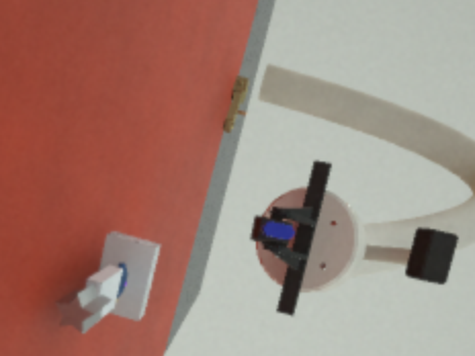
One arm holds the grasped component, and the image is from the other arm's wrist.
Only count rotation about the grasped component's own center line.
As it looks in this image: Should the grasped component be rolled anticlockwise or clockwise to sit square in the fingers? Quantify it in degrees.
clockwise, 2°
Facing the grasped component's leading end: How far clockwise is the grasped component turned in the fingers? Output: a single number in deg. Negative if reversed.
-2
